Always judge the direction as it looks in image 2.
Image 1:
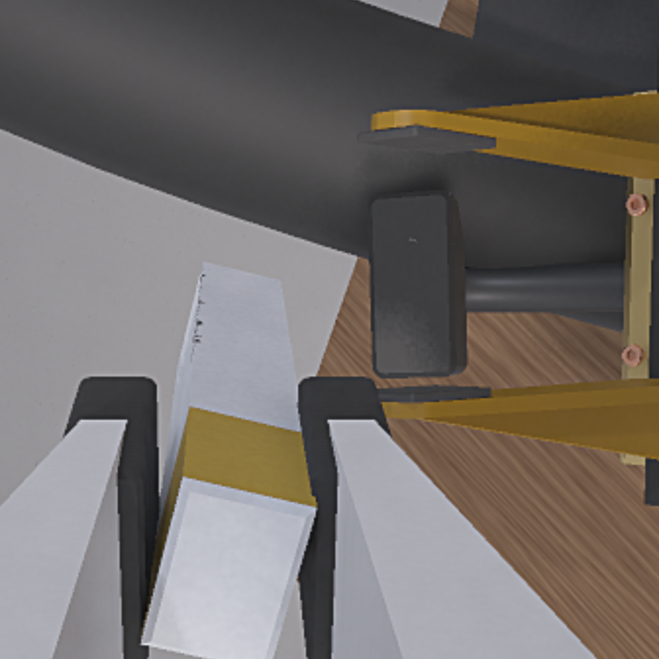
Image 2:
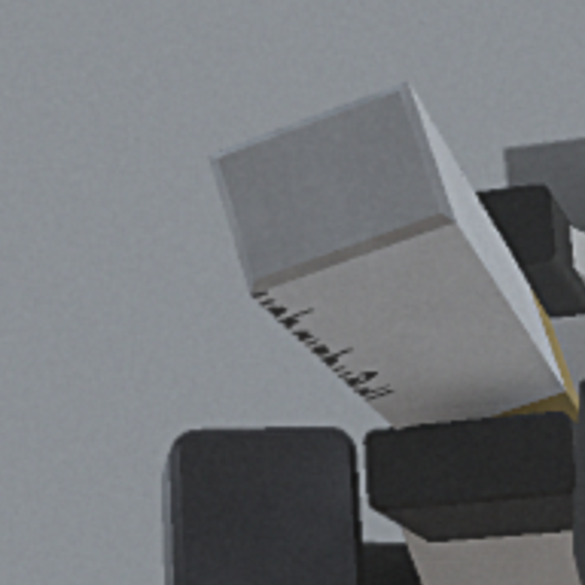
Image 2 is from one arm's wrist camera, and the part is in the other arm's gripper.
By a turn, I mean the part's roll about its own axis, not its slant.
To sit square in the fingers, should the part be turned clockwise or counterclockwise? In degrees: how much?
Clockwise, 14°
